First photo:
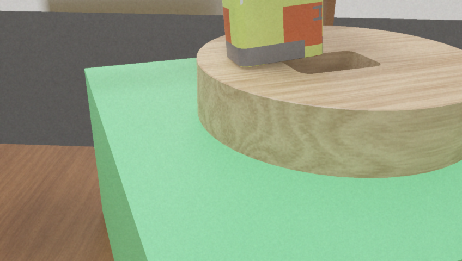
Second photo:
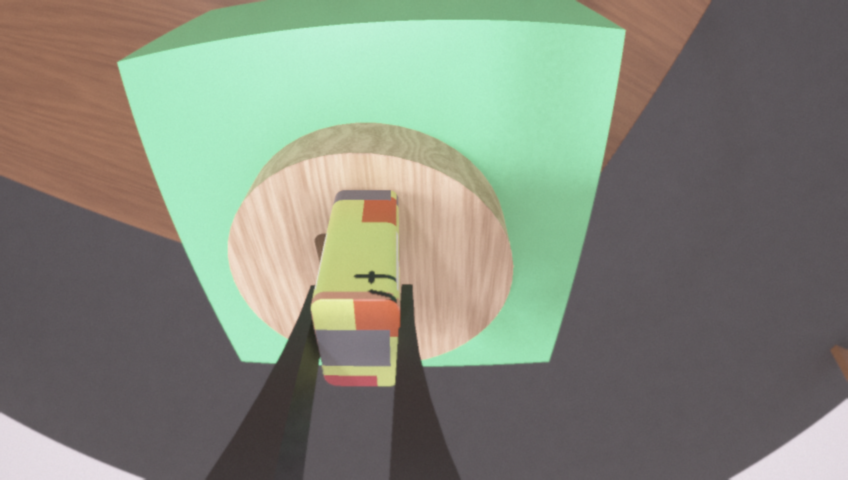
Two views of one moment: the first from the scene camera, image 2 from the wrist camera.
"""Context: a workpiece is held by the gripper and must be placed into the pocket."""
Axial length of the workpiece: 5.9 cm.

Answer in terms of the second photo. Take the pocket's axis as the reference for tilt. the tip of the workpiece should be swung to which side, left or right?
right
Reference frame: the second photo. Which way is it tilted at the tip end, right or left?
left
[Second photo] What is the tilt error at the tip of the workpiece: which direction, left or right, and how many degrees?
Left, 2°
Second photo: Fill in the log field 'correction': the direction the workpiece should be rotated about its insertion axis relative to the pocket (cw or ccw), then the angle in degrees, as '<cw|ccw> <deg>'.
ccw 4
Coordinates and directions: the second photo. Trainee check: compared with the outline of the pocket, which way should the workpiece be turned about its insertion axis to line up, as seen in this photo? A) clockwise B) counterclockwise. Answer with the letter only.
B
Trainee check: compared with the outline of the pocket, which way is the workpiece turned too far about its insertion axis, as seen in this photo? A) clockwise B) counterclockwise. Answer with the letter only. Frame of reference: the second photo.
A
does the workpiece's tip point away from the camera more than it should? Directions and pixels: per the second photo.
yes
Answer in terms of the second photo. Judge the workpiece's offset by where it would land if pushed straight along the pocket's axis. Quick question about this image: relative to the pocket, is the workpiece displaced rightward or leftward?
It's displaced rightward.
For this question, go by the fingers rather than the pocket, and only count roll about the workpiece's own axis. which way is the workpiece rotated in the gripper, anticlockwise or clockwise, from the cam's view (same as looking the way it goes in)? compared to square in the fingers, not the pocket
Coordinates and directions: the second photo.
clockwise
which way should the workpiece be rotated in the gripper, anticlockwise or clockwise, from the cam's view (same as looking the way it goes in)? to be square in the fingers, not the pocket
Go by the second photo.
anticlockwise
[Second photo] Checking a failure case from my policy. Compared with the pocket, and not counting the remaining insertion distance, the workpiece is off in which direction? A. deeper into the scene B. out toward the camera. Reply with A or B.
B
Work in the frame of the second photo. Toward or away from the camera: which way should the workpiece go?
Away from the camera
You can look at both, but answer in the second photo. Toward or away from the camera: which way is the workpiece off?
Toward the camera
